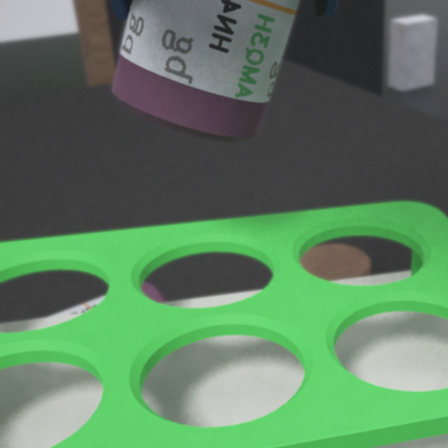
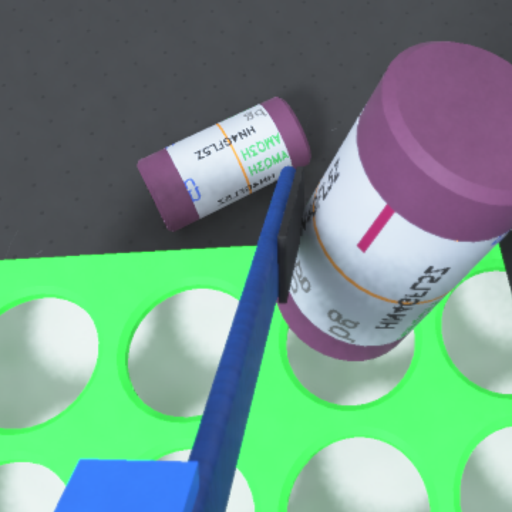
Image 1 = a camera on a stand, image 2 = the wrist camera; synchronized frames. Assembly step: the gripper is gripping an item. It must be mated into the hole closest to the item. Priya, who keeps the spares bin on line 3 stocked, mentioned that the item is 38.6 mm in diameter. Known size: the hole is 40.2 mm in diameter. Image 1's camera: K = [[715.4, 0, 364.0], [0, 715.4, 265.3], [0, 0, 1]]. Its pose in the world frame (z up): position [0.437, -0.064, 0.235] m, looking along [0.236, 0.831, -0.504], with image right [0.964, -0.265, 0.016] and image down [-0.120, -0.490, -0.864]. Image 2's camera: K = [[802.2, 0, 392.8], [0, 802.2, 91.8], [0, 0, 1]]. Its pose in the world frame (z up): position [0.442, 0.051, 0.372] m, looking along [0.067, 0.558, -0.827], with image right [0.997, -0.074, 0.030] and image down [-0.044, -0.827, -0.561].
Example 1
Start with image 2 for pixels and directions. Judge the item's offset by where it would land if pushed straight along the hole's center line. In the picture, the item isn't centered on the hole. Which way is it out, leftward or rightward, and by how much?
Leftward, 1.3 mm
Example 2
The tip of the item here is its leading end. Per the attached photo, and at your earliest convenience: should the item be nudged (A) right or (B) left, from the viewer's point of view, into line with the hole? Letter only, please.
A
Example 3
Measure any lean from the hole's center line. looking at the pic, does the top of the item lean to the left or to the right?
right
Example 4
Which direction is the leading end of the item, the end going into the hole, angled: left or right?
left
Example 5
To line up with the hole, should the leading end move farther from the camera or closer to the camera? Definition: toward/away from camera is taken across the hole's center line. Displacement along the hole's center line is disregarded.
farther
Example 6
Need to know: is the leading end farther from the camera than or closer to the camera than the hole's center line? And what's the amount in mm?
3.0 mm closer
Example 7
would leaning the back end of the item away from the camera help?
no
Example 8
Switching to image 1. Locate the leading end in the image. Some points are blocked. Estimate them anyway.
(185, 118)
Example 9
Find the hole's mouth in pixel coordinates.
(206, 267)
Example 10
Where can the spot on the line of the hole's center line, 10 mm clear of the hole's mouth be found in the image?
(203, 238)
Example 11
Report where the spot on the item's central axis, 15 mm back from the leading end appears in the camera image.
(200, 62)
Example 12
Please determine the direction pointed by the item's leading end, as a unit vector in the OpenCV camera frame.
[-0.34, 0.89, 0.31]
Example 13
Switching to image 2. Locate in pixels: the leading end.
(343, 290)
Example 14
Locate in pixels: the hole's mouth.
(350, 335)
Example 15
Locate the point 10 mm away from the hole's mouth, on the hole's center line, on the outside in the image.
(350, 325)
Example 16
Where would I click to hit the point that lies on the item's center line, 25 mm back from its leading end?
(379, 243)
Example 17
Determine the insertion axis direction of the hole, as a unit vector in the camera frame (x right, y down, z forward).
[-0.03, 0.56, 0.83]
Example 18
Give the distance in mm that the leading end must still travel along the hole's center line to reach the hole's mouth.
47.6 mm
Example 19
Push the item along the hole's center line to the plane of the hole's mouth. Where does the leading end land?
(346, 345)
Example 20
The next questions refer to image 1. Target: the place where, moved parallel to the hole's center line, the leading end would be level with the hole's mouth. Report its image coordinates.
(203, 272)
